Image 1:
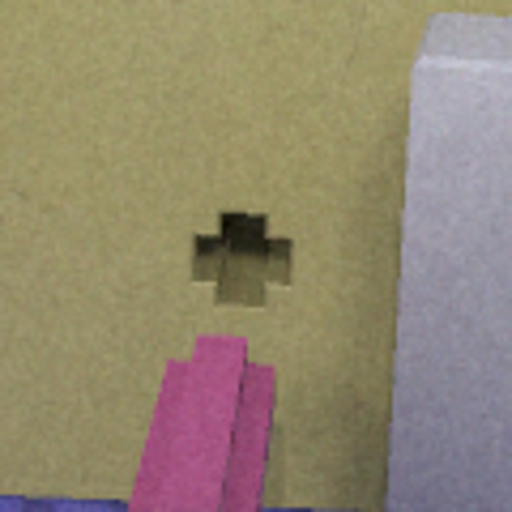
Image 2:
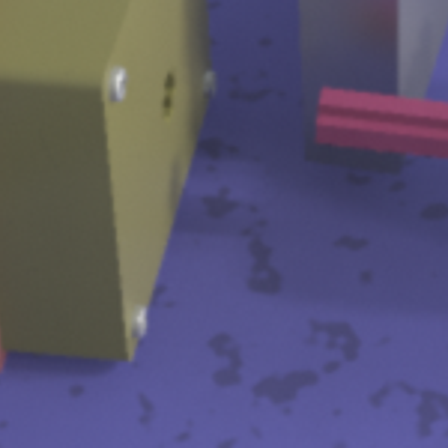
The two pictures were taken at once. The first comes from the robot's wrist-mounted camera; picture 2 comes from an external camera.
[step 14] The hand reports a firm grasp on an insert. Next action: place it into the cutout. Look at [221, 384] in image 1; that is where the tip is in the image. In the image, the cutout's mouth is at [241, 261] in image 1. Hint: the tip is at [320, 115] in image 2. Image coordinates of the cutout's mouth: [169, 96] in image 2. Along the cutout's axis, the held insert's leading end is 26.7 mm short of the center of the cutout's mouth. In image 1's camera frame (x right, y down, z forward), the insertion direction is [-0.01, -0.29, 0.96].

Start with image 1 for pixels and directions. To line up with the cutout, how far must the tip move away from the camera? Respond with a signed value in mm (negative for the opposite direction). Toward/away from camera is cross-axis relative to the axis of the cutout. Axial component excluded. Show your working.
Image 1: tip at [221, 384], cutout at [241, 261]
Image 2: tip at [320, 115], cutout at [169, 96]
Let g be the gap along the axis, d the offset away from image 1's camera, and s the offset to the right in image 1
s ≈ 0.3 mm
In image 1 it looks 10.4 mm out along the axis: 0.33 g + 0.94 d = 10.4
In image 2 it looks 26.4 mm out along the axis: 0.98 g + 0.11 d + 0.16 s = 26.4
Solving: g = 26.7 mm, d = 1.7 mm
=> -1.7
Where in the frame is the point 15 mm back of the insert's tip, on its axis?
[204, 469]
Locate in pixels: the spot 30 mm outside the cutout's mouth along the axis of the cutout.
[218, 381]
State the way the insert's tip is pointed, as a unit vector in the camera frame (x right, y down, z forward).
[0.00, -0.33, 0.95]
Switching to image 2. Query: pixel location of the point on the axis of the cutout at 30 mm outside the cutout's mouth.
[338, 109]
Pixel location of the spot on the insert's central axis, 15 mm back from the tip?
[405, 125]
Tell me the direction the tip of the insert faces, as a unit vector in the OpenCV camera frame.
[-0.99, -0.10, 0.08]
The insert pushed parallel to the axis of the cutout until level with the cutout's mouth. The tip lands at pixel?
[170, 103]
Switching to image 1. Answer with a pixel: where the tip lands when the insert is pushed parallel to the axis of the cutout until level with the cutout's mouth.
[241, 277]
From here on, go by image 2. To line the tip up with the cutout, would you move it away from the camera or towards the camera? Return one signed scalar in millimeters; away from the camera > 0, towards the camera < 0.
-1.2
